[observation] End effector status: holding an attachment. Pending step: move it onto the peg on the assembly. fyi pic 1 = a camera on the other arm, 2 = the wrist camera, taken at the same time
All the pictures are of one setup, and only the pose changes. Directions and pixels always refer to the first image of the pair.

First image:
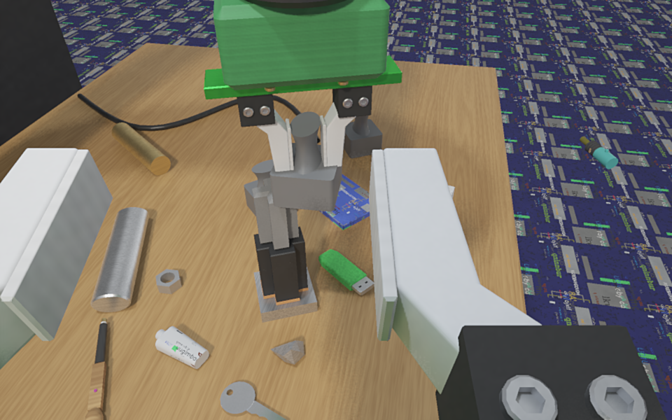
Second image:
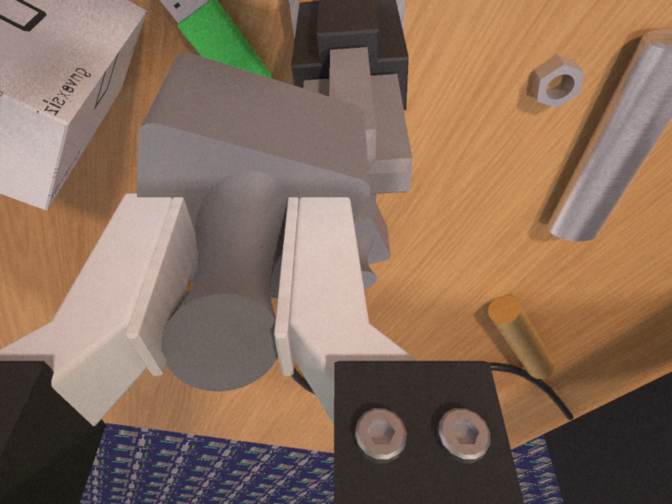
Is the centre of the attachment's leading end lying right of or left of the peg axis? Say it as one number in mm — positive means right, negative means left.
21
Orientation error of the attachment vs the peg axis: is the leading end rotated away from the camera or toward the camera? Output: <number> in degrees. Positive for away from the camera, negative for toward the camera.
0
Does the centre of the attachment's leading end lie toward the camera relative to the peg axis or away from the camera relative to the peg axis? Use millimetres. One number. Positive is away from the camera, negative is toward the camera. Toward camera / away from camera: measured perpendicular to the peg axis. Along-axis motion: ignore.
-7
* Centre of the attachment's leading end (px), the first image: (308, 191)
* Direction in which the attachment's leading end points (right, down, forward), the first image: [0.01, 0.78, 0.63]

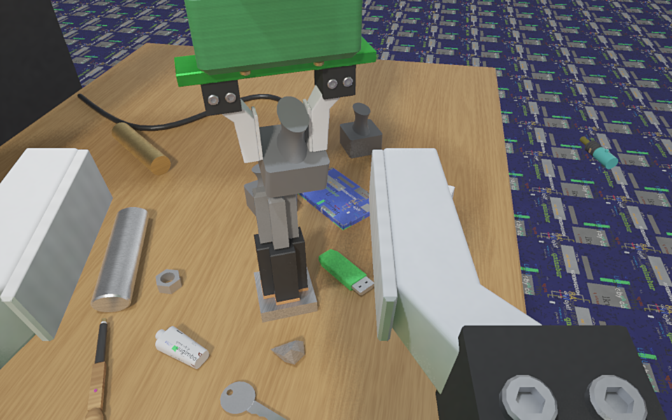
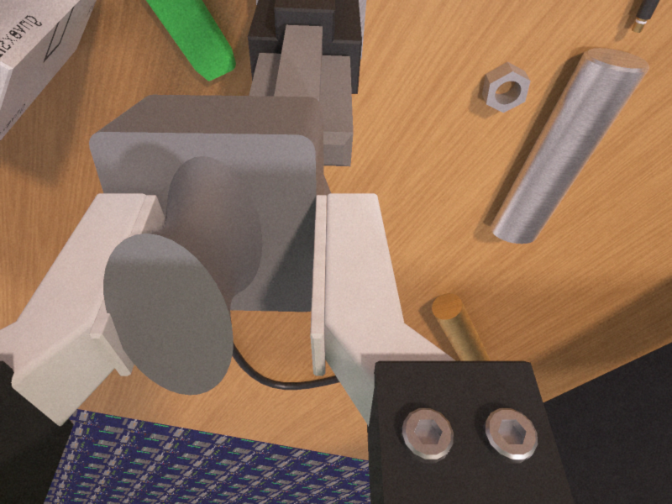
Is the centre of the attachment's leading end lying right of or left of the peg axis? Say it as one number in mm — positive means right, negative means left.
11
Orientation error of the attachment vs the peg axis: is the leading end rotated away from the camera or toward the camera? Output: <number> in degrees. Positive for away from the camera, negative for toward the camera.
14
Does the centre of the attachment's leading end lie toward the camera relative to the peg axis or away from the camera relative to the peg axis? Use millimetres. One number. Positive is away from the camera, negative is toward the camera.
1
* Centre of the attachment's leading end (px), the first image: (290, 171)
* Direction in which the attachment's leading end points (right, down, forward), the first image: [-0.10, 0.60, 0.79]

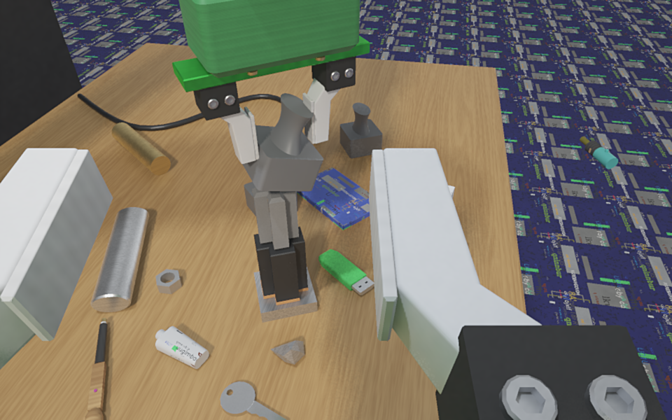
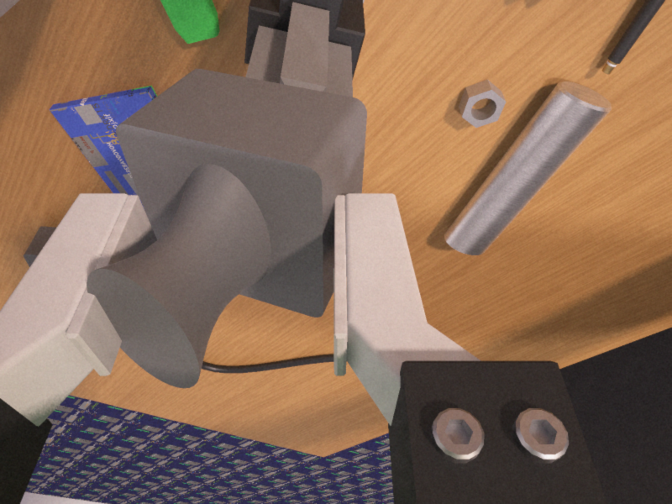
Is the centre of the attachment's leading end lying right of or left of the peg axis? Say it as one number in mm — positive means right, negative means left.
2
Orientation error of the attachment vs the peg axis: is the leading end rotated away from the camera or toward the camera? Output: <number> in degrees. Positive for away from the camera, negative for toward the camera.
-2
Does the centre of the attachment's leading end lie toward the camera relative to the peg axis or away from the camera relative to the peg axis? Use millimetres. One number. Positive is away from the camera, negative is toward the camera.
0
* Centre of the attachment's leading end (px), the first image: (275, 173)
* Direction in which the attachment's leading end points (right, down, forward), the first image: [-0.33, 0.79, 0.52]

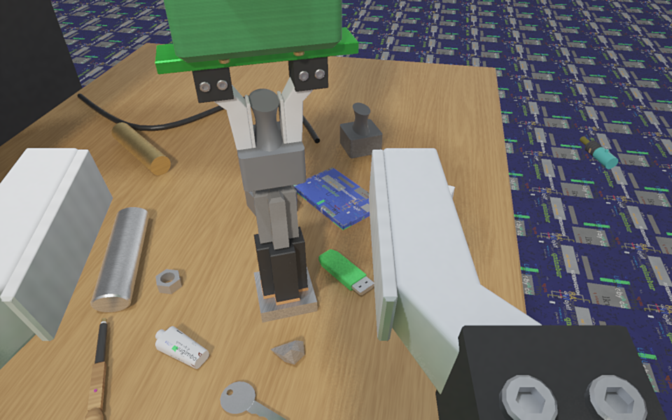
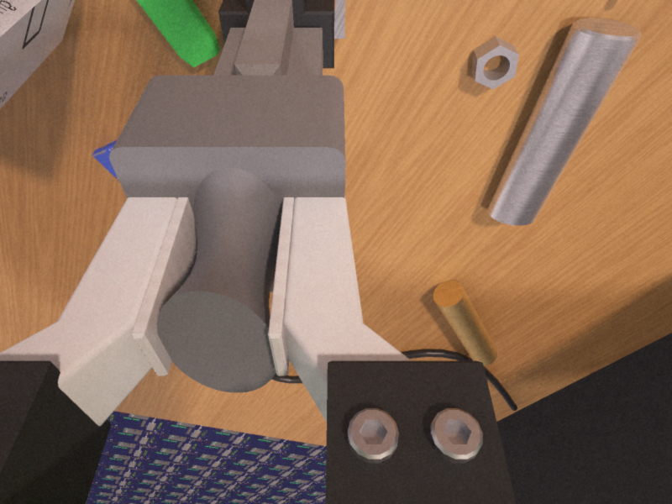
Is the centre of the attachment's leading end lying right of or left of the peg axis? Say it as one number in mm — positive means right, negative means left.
0
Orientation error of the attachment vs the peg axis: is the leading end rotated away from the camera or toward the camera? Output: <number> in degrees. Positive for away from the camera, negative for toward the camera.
0
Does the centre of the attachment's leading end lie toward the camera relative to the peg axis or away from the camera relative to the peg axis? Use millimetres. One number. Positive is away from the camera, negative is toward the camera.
0
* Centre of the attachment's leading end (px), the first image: (271, 170)
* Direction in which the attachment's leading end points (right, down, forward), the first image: [0.01, 0.78, 0.63]

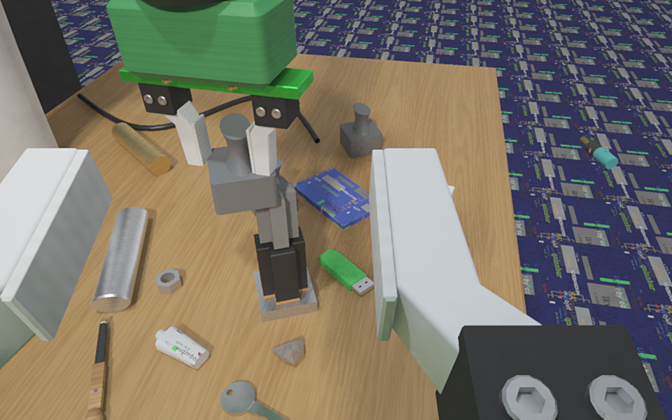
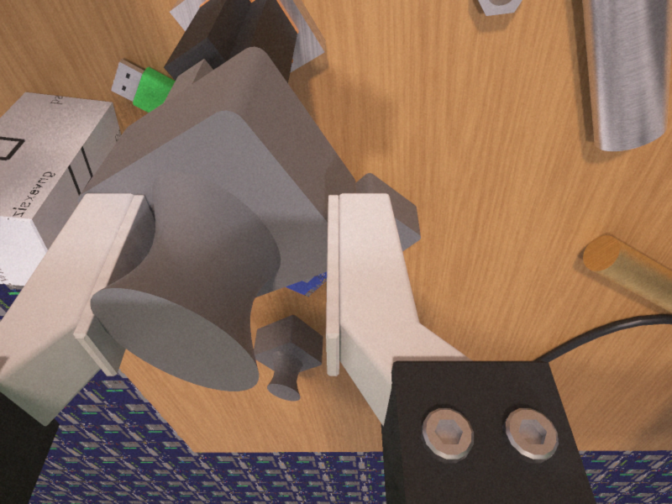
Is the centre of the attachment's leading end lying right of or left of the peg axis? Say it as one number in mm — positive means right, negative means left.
-17
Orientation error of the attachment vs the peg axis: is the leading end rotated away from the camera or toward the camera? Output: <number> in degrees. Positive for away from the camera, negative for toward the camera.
2
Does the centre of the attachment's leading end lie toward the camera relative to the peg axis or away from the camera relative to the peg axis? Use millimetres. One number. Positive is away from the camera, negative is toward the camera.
-2
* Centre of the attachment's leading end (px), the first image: (244, 192)
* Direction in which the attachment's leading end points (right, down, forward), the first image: [-0.02, 0.76, 0.65]

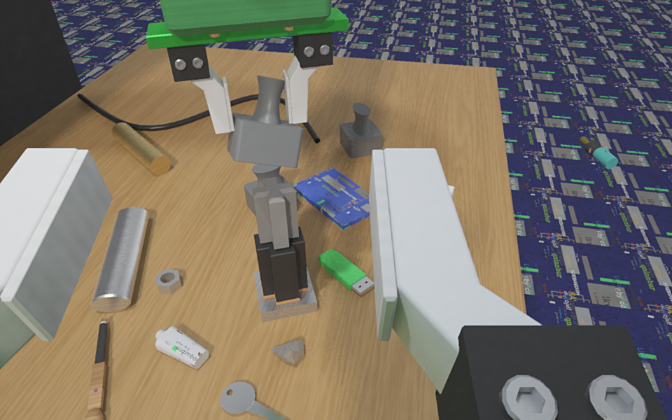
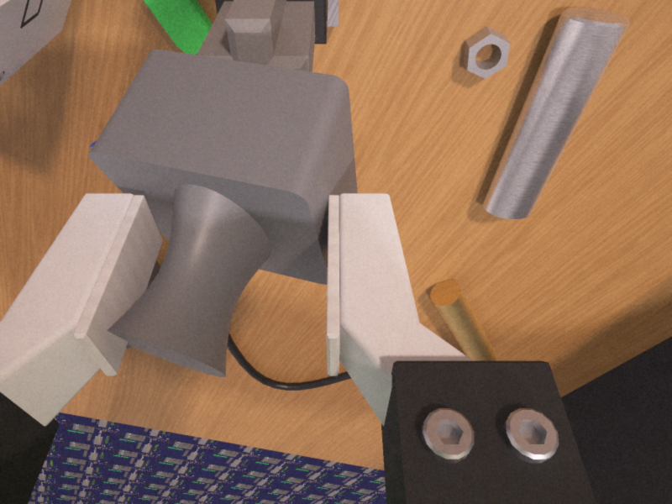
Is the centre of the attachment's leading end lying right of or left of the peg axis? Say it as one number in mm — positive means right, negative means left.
-5
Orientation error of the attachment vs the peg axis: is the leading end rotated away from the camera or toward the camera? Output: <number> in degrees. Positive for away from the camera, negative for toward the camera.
-22
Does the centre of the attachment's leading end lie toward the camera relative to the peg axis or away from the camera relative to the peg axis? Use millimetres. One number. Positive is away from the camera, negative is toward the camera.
0
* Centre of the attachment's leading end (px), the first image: (261, 158)
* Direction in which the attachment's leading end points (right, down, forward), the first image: [-0.17, 0.95, 0.26]
